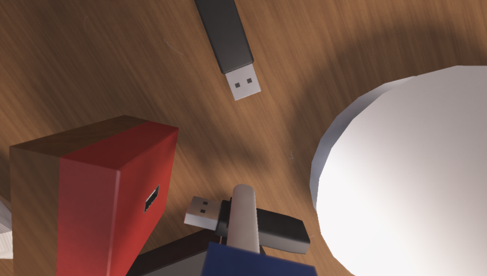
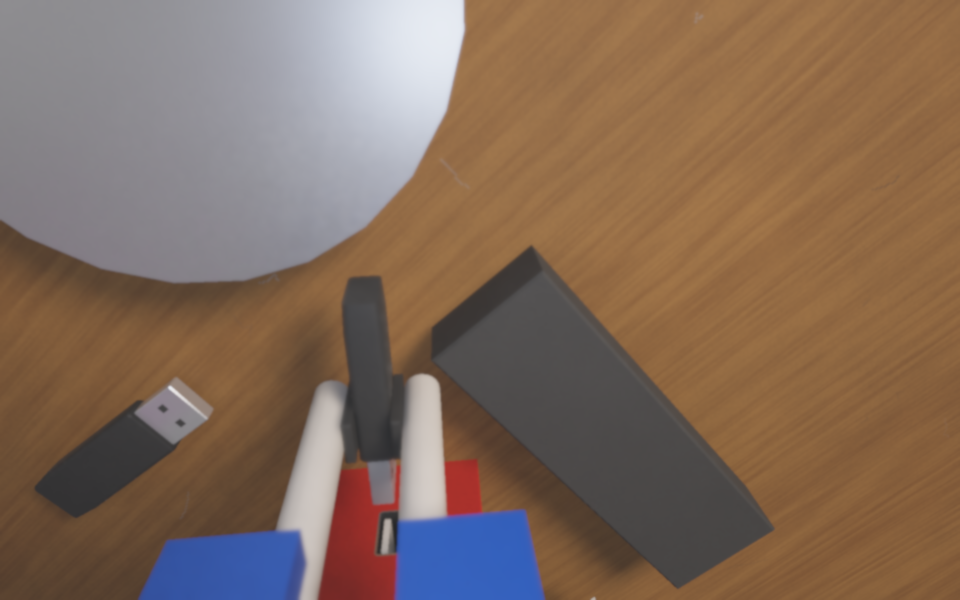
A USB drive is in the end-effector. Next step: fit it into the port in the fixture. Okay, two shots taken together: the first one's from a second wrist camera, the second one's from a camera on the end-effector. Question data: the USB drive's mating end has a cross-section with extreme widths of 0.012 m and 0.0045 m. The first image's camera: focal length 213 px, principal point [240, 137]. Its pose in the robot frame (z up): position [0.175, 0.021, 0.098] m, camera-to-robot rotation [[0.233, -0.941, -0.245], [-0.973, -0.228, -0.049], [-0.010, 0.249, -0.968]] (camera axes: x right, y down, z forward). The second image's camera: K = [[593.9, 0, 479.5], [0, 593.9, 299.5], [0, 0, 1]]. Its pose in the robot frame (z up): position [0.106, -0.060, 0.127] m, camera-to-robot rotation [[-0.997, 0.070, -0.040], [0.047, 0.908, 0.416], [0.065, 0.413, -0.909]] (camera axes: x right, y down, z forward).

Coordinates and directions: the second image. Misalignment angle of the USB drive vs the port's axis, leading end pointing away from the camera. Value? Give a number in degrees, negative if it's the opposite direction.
1

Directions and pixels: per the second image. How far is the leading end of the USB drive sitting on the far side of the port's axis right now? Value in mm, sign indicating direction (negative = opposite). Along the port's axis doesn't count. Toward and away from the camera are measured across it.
-1.0

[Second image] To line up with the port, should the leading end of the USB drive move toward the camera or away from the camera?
Away

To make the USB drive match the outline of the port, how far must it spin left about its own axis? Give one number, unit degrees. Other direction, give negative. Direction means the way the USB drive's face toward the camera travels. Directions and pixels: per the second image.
2

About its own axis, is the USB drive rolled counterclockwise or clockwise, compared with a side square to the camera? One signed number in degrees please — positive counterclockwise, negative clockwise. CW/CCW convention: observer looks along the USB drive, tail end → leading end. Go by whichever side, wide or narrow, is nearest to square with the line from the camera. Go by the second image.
-7
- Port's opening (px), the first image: [152, 197]
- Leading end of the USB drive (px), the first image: [188, 208]
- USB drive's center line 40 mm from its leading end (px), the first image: [287, 232]
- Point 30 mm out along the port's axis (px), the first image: [227, 213]
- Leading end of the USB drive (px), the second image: [384, 484]
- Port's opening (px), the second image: [389, 532]
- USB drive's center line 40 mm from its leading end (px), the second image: [366, 322]
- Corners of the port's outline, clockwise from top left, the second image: [381, 512], [401, 511], [398, 552], [376, 554]
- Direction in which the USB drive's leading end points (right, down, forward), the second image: [0.02, 0.91, 0.42]
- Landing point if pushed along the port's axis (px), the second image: [392, 534]
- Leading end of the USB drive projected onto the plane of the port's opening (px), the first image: [151, 200]
